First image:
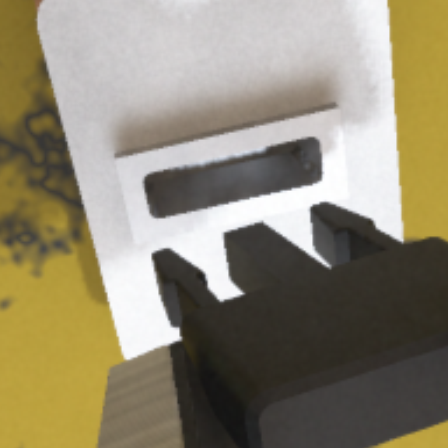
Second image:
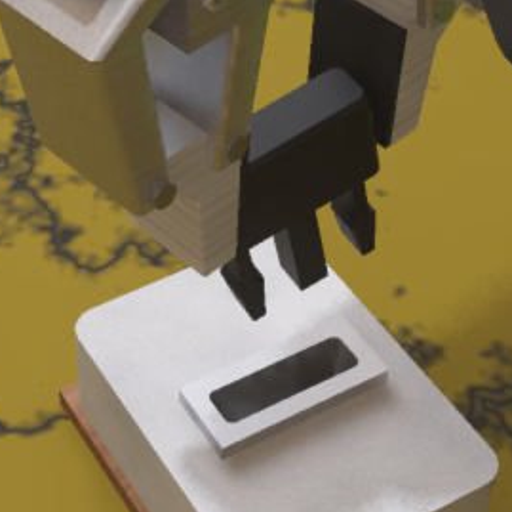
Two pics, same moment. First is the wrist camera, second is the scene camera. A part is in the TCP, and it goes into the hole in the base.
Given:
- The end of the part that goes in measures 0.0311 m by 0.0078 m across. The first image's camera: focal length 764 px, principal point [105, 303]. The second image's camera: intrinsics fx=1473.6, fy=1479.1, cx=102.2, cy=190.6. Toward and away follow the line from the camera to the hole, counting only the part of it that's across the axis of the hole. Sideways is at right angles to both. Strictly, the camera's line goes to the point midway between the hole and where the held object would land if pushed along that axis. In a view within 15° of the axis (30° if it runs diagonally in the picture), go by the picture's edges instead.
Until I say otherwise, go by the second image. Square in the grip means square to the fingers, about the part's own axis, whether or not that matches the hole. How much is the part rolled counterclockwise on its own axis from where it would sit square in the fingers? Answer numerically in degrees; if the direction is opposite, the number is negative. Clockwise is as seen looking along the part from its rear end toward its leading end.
-15
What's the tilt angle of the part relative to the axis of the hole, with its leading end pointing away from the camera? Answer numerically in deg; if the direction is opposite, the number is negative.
9
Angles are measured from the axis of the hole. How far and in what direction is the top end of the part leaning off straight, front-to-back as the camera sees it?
9° toward the camera
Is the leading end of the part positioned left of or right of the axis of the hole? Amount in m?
Right, 0.002 m
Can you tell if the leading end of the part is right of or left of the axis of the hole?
Right
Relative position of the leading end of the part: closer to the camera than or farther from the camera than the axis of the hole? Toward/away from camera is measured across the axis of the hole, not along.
Farther
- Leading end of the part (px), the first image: [244, 249]
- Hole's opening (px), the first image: [233, 178]
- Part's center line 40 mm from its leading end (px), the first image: [398, 376]
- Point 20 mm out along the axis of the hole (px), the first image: [251, 216]
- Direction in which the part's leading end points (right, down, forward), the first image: [-0.23, -0.39, 0.89]
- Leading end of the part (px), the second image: [304, 271]
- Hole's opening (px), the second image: [284, 378]
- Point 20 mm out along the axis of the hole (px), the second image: [290, 315]
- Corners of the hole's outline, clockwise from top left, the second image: [205, 394], [336, 334], [362, 363], [229, 425]
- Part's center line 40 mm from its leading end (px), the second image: [274, 139]
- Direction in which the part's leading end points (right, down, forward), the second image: [0.23, 0.61, 0.76]
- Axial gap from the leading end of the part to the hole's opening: 0.030 m
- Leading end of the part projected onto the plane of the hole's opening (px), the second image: [294, 370]
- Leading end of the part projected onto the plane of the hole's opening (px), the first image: [217, 186]
